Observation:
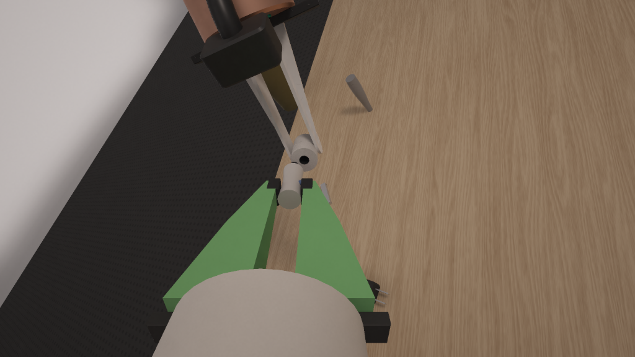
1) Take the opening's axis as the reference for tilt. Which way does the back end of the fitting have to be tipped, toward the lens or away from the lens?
Away from the lens

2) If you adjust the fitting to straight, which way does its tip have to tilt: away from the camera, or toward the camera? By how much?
Toward the camera, 3 degrees

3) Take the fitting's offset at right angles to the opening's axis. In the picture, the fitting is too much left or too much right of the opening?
Too much left

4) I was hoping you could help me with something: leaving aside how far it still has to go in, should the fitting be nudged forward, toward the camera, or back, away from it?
forward

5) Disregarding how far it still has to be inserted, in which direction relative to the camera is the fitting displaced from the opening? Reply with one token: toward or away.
away

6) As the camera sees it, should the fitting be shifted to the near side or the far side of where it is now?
the near side
